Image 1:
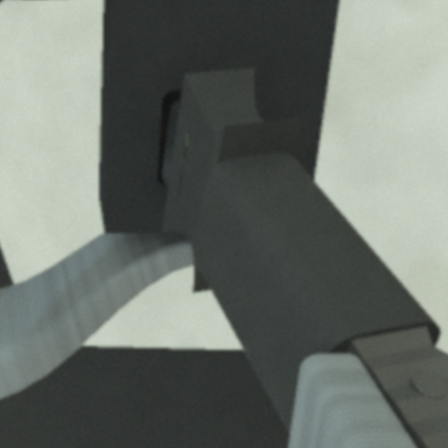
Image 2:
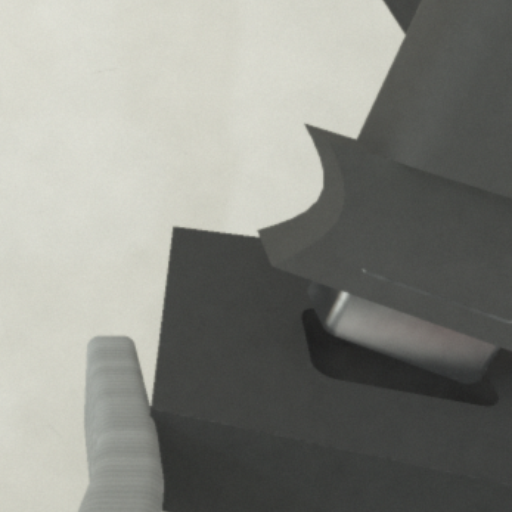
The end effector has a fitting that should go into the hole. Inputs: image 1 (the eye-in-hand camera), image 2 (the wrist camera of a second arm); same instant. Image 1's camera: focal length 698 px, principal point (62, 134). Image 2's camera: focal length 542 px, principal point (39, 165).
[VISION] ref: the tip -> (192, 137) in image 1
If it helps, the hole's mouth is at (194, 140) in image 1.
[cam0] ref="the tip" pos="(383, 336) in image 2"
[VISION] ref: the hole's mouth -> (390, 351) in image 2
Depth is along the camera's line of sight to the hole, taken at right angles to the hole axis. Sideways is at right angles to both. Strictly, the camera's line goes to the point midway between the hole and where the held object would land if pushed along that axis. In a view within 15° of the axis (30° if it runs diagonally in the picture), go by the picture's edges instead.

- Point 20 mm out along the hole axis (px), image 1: (217, 182)
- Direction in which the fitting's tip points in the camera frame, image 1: [-0.23, -0.55, 0.80]
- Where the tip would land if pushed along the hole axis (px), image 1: (189, 131)

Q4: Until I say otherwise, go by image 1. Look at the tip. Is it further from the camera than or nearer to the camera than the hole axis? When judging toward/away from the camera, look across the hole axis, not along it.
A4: Nearer

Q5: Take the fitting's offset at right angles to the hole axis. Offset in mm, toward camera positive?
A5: 2.1 mm

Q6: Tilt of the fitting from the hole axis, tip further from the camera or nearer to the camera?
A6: Nearer

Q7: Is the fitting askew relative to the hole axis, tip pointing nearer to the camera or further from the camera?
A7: Nearer
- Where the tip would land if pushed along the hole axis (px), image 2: (377, 355)
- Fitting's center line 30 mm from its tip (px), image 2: (505, 112)
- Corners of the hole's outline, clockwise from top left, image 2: (299, 305), (460, 330), (506, 410), (313, 375)

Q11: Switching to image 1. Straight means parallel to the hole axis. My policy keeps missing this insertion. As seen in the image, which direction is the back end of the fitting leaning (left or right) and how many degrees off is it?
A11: Right, 3 degrees

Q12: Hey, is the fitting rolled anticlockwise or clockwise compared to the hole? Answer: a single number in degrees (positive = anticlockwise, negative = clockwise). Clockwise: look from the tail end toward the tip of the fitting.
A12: 0

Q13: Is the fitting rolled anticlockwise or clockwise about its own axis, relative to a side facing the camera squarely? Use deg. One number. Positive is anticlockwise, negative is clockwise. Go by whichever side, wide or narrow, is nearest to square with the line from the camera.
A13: -35
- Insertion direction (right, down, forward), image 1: [-0.02, -0.34, 0.94]

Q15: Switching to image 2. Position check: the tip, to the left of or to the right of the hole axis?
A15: Left
